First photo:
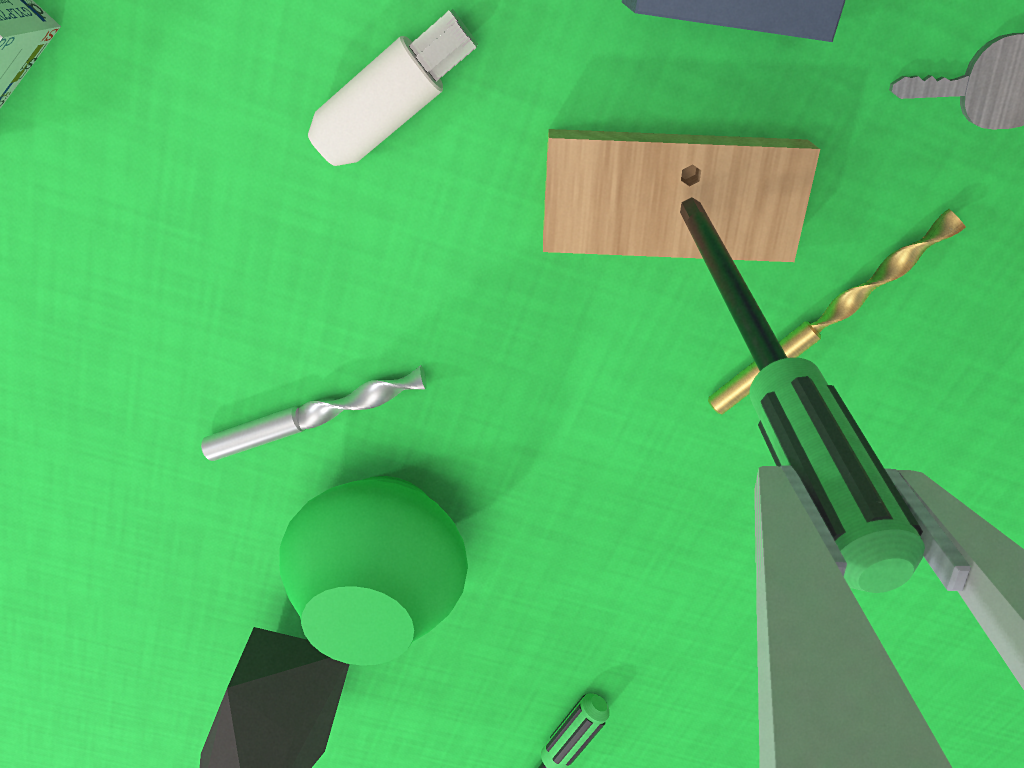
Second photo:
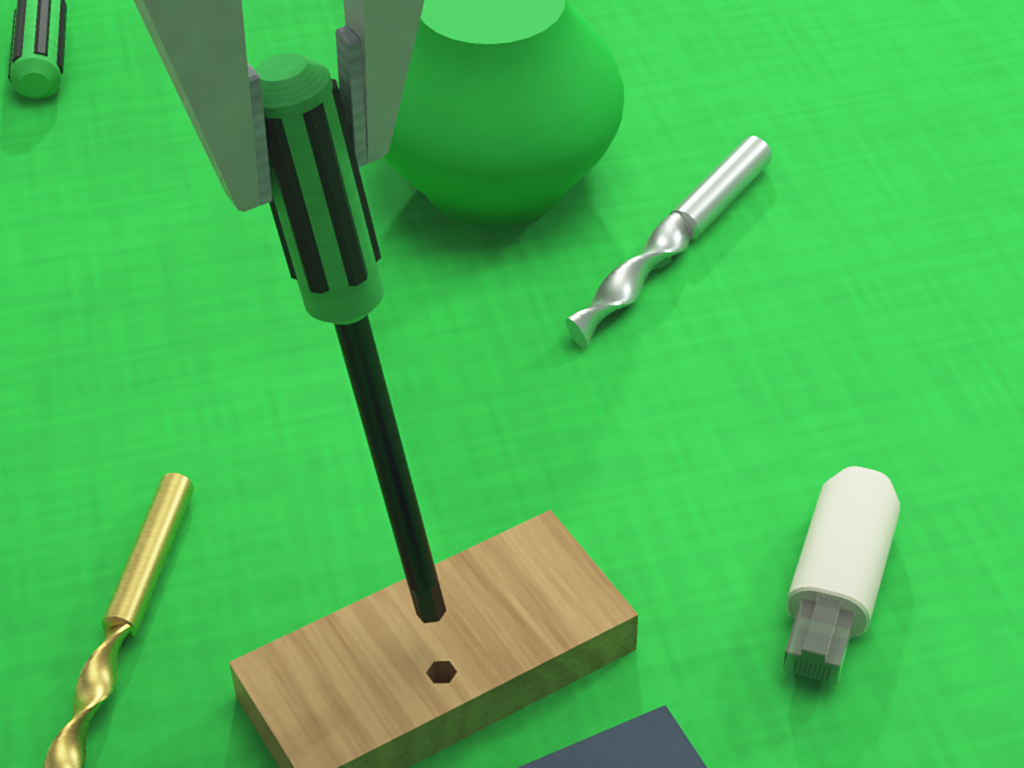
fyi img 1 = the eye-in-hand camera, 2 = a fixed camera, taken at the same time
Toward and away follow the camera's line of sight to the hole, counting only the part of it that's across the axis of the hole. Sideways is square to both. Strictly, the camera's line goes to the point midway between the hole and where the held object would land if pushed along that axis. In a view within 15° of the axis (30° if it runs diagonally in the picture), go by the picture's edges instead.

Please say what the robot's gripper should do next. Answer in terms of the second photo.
Swing the grasped item's rear end 8° to the right and 5° nearer to the camera, pivoting on its tip. Move the grasped item 1.1 mm to the right and 5.8 mm nearer to the camera. Then guide it straight in.
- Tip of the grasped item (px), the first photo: [689, 206]
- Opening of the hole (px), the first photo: [691, 175]
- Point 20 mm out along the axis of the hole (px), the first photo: [703, 195]
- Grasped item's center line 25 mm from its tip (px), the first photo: [711, 248]
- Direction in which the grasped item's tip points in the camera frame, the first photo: [-0.06, -0.62, 0.78]
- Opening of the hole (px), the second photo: [441, 672]
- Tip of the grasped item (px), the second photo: [431, 613]
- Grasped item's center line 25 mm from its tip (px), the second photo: [408, 527]
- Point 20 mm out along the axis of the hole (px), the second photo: [437, 611]
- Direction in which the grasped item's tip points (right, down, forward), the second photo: [0.16, 0.75, 0.64]
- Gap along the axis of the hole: 12.0 mm
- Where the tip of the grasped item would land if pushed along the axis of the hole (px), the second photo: [434, 649]
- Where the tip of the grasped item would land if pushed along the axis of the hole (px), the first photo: [682, 194]
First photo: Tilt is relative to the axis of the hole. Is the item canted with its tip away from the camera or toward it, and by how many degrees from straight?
Tip toward the camera, 9°
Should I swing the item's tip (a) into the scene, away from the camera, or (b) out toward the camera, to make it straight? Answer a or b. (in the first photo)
a
